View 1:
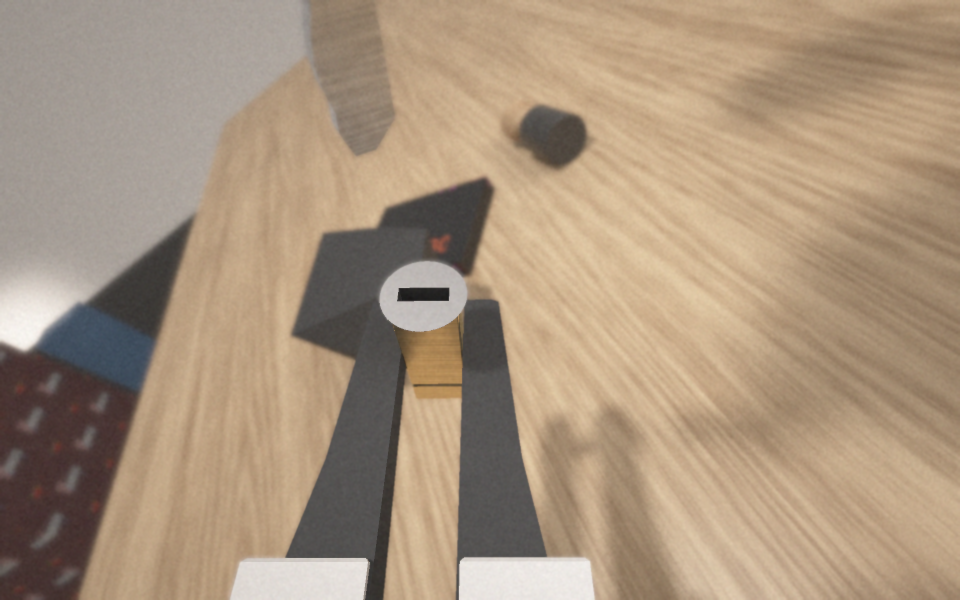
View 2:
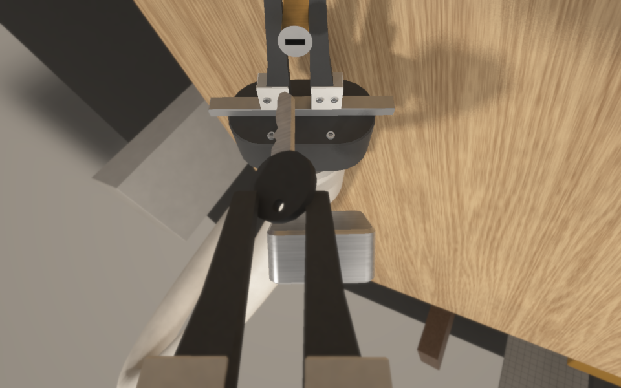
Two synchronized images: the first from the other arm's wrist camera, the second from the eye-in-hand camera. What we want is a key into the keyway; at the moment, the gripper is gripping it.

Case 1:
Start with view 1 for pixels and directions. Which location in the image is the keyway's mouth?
(423, 294)

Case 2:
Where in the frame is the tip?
(362, 147)

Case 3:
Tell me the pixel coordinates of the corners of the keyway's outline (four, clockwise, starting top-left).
(398, 288), (449, 287), (449, 301), (397, 301)

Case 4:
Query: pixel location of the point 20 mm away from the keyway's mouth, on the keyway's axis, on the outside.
(403, 196)

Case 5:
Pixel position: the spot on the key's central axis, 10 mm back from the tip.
(337, 53)

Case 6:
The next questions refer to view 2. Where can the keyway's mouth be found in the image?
(295, 42)

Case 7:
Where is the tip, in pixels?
(284, 94)

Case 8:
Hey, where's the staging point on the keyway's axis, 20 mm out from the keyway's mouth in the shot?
(293, 78)

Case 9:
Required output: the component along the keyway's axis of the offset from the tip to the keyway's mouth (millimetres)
27

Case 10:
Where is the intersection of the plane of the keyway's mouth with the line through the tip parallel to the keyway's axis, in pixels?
(286, 43)

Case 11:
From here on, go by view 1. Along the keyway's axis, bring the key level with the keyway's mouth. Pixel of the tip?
(402, 297)

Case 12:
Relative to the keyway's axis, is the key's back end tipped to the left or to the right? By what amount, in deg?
0 degrees

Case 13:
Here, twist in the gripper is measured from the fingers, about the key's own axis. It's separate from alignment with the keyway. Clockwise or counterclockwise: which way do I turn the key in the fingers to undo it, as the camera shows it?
clockwise

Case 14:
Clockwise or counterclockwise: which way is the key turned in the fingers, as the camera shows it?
counterclockwise

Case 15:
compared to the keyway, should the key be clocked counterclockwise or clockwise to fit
clockwise

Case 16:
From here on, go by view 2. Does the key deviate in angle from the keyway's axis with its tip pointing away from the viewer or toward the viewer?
Toward
